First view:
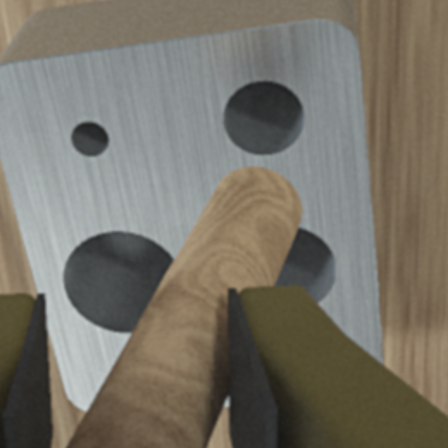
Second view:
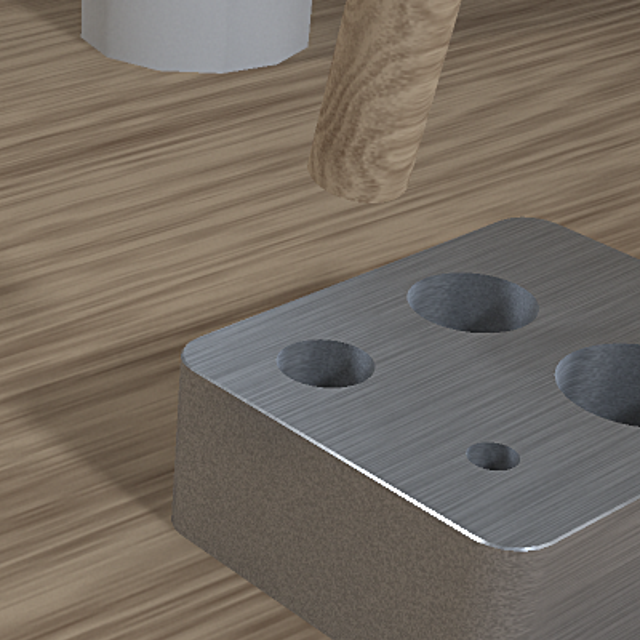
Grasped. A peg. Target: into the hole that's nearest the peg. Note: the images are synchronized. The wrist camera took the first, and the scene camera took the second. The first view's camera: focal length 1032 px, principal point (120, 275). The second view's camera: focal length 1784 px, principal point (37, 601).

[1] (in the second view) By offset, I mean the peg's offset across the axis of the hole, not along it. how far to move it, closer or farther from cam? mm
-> closer, 1.4 mm

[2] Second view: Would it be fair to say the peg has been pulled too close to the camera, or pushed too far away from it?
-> pushed

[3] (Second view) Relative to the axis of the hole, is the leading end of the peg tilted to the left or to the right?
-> left

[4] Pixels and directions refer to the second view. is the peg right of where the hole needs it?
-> yes

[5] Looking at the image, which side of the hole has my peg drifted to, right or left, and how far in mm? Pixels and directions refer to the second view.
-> Right, 1.7 mm

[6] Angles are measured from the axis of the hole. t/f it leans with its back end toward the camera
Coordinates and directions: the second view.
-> true

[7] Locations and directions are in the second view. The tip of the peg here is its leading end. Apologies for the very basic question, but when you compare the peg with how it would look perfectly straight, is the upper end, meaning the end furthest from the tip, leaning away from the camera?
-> No
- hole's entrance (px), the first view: (263, 118)
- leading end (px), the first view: (257, 207)
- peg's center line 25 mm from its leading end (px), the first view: (219, 283)
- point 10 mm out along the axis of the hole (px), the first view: (261, 140)
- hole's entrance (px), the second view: (325, 363)
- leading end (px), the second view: (358, 173)
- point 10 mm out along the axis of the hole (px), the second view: (331, 308)
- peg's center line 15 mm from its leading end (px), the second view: (381, 86)
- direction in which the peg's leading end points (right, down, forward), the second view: [-0.09, 0.68, 0.73]
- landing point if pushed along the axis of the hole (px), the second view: (336, 360)
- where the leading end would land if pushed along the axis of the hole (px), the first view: (263, 128)

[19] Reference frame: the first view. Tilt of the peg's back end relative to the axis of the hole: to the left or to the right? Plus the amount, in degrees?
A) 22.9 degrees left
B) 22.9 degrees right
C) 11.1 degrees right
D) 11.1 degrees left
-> D

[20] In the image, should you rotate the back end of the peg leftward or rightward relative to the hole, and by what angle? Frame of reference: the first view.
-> Rightward, 11.1°
